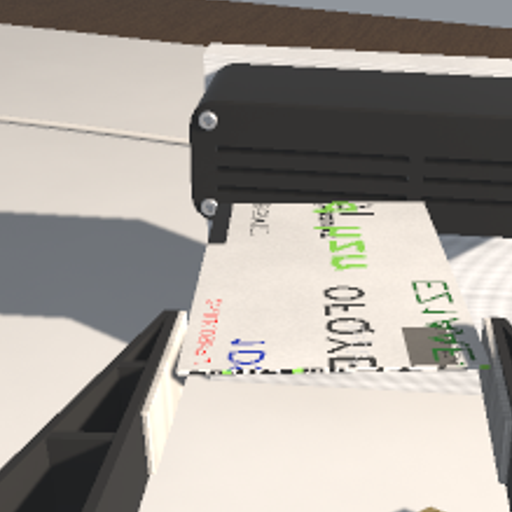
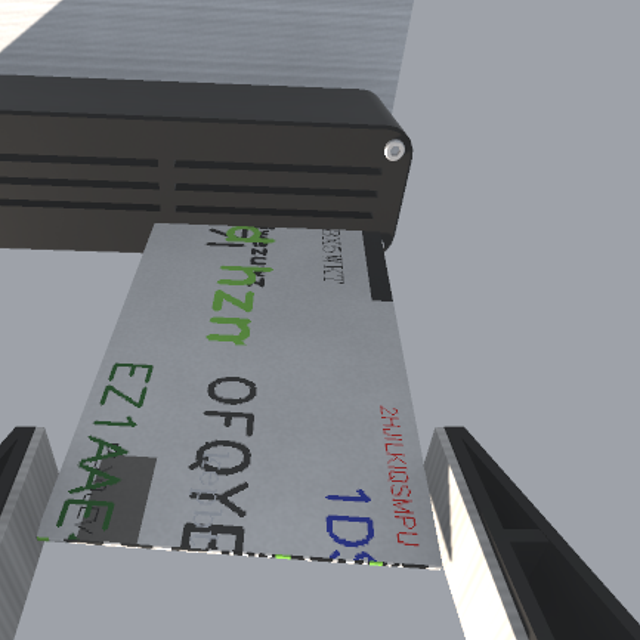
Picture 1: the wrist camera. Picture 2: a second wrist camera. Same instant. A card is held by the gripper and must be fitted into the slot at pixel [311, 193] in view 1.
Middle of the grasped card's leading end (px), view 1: [320, 204]
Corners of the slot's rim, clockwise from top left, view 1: [217, 185], [405, 195], [405, 201], [217, 191]
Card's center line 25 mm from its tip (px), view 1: [323, 239]
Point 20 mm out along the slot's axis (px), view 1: [306, 223]
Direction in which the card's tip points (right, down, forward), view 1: [-0.05, -0.35, 0.94]
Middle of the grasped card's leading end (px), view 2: [266, 228]
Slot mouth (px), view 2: [278, 167]
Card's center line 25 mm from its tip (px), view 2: [260, 288]
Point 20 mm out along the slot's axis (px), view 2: [282, 196]
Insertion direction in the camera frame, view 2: [0.00, -0.64, 0.77]
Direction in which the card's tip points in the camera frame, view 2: [0.08, -0.70, 0.71]
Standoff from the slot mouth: 22.4 mm
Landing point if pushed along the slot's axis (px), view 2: [263, 193]
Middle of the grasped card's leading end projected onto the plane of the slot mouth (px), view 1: [324, 171]
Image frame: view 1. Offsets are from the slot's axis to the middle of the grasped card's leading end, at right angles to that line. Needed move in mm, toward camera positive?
-7.3 mm
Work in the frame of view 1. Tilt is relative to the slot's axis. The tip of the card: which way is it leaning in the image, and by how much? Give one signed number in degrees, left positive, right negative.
4.0°
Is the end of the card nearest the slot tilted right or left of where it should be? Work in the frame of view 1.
left
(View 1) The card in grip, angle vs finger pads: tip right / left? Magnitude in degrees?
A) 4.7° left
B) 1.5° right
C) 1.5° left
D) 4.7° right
A
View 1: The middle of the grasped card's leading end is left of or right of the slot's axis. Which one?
Right
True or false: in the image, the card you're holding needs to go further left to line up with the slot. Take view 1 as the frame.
True
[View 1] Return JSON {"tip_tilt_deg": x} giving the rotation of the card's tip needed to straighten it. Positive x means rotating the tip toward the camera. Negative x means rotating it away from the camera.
{"tip_tilt_deg": 5.3}
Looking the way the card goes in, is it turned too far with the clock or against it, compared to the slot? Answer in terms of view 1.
Against it
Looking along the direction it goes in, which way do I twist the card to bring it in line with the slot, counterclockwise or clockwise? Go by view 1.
Twist it 2.1° clockwise.
